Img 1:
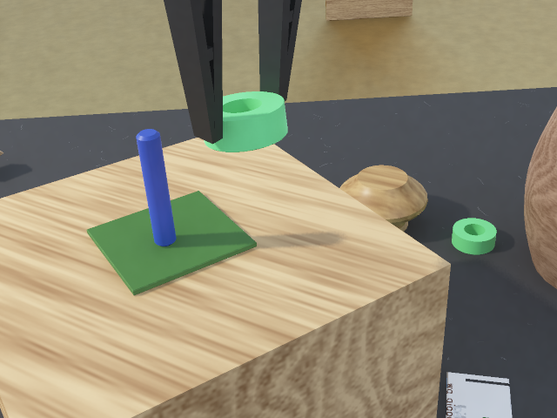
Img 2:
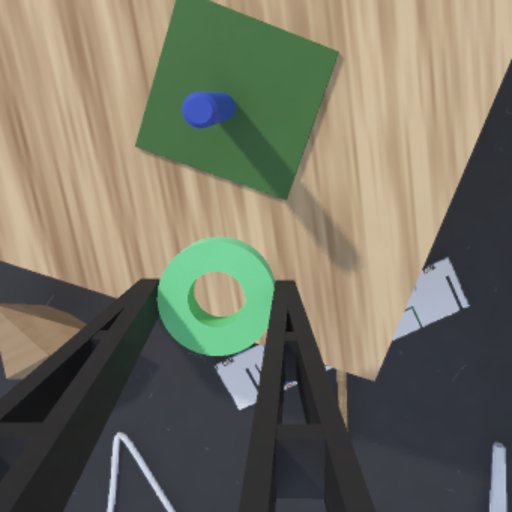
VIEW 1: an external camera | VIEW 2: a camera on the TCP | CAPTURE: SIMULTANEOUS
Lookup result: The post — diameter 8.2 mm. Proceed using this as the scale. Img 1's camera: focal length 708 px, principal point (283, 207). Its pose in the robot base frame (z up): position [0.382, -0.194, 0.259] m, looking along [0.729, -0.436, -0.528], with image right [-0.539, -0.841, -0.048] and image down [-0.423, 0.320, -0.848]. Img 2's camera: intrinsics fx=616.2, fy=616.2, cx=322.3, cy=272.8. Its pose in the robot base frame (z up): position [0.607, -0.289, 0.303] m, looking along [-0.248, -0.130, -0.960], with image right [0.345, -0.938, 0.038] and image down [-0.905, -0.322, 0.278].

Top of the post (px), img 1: (147, 132)
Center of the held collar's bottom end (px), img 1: (246, 135)
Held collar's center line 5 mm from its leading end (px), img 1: (243, 120)
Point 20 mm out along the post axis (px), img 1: (138, 77)
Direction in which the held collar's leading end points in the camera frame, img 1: [0.12, 0.88, 0.45]
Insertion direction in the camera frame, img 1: [0.05, 0.85, 0.53]
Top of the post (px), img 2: (199, 110)
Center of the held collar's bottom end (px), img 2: (221, 290)
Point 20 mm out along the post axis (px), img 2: (183, 112)
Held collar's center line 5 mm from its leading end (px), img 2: (218, 295)
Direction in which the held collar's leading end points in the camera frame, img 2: [-0.06, -0.17, 0.98]
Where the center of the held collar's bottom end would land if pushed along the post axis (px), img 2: (224, 281)
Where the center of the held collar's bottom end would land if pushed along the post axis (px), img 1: (248, 158)
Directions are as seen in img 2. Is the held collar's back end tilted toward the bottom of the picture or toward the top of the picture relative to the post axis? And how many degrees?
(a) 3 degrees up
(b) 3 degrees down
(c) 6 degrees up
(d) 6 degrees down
c
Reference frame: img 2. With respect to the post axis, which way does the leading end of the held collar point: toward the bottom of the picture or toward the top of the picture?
Down
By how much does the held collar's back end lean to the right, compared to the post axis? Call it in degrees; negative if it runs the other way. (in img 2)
1
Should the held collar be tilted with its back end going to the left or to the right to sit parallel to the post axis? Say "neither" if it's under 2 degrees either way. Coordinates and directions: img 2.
neither
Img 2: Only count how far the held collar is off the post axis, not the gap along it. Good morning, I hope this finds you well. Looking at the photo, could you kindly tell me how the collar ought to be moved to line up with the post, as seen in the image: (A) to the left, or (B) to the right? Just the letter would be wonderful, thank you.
A
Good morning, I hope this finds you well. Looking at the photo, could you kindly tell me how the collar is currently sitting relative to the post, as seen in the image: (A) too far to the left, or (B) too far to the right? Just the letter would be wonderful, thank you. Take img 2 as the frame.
B
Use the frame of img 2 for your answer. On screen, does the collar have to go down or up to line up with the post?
Up
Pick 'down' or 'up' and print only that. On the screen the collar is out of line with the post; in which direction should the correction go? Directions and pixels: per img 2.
up
